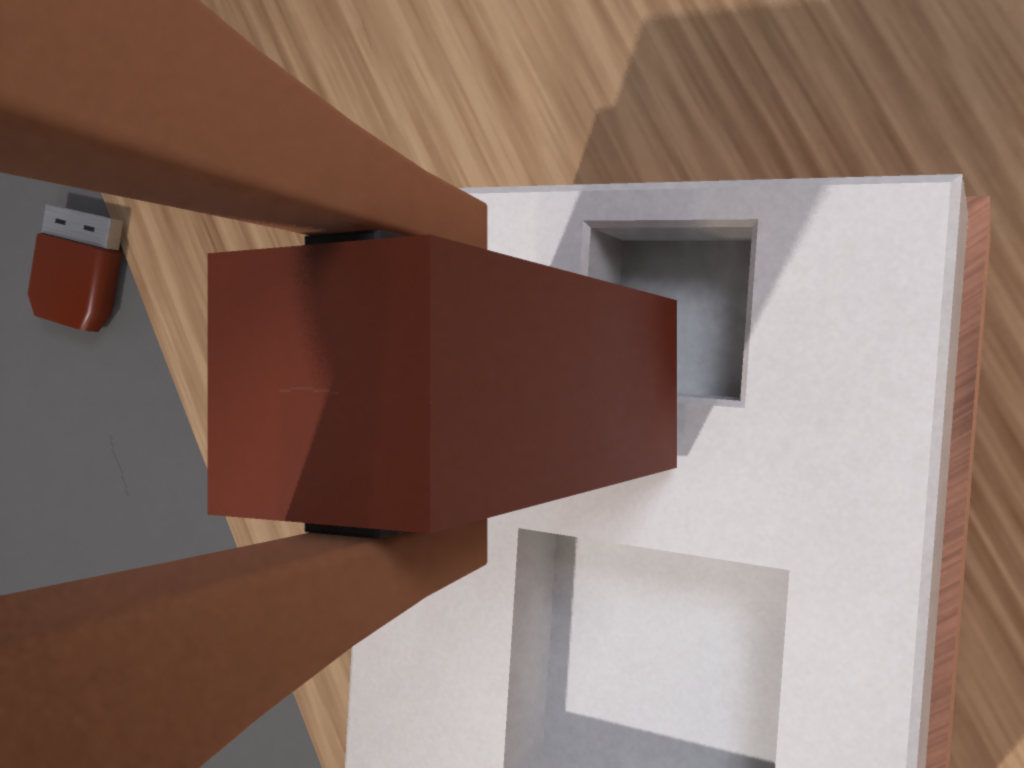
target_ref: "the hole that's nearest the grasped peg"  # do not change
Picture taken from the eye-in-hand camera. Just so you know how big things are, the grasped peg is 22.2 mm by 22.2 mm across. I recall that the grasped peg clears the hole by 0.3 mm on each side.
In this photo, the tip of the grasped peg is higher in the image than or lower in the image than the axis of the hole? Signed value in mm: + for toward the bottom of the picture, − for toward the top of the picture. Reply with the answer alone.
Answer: 10.8
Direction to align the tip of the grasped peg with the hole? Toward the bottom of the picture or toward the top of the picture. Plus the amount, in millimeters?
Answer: up, 10.8 mm
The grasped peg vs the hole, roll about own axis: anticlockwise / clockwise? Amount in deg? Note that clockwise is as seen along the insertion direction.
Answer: anticlockwise, 4°
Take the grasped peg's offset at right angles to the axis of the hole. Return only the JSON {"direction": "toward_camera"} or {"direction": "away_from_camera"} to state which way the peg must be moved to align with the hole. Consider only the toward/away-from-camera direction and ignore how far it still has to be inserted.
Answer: {"direction": "toward_camera"}
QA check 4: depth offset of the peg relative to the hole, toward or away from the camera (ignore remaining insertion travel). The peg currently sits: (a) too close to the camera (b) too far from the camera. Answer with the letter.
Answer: b
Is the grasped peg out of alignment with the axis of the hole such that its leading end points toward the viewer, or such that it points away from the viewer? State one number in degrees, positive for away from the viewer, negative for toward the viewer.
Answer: 0
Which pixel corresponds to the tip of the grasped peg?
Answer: (598, 384)
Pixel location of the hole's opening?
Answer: (660, 310)
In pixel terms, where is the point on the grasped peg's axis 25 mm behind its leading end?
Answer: (517, 384)
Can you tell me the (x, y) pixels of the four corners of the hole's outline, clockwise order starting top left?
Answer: (588, 226), (750, 225), (738, 400), (577, 388)
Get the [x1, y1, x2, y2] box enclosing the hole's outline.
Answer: [577, 225, 750, 400]
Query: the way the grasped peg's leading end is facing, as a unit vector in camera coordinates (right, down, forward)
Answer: [0.45, 0.00, 0.89]
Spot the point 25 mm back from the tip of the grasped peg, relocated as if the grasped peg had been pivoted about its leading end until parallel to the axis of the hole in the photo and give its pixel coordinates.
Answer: (517, 384)
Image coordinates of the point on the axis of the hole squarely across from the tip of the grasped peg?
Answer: (655, 309)
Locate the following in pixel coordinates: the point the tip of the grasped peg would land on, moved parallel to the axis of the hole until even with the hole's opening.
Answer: (604, 384)
